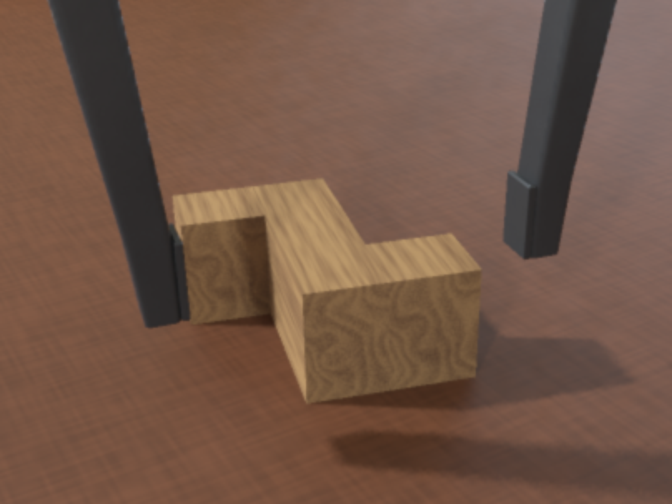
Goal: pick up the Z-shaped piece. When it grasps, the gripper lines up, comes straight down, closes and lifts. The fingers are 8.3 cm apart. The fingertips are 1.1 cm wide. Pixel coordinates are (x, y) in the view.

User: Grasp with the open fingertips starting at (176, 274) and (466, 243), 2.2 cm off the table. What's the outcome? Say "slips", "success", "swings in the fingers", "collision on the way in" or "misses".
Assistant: success
